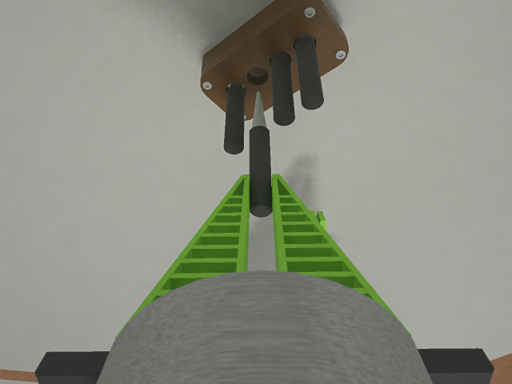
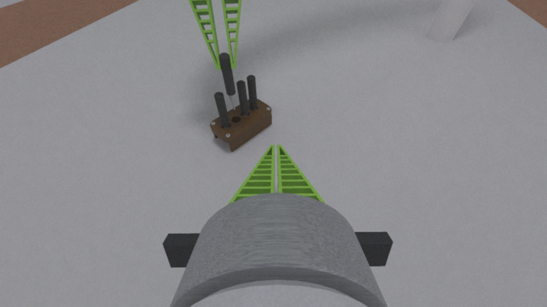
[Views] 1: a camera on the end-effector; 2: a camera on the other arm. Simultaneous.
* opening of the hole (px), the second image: [235, 119]
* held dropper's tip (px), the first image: [258, 92]
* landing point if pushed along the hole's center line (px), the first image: [258, 74]
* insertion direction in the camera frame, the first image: [0.00, -0.78, 0.62]
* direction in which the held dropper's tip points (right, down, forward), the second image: [-0.03, 0.52, 0.85]
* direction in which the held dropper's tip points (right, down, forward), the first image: [-0.01, -0.86, 0.51]
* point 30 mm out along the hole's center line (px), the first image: [257, 117]
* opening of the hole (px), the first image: [257, 76]
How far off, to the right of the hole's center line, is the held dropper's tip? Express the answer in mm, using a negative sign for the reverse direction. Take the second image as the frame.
0.4
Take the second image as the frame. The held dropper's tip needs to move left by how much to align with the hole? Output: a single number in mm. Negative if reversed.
0.4
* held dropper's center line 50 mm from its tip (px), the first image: [260, 181]
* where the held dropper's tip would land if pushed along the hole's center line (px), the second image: [236, 118]
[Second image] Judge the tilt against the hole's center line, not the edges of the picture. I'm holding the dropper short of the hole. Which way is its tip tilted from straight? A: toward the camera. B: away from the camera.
B
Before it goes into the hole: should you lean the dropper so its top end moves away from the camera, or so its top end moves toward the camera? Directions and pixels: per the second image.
away
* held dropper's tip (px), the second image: [234, 109]
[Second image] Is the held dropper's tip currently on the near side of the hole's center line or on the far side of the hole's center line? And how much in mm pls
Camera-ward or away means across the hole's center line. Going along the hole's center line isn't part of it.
far side, 0.8 mm
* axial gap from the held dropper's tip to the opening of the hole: 13.7 mm
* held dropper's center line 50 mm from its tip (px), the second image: [226, 70]
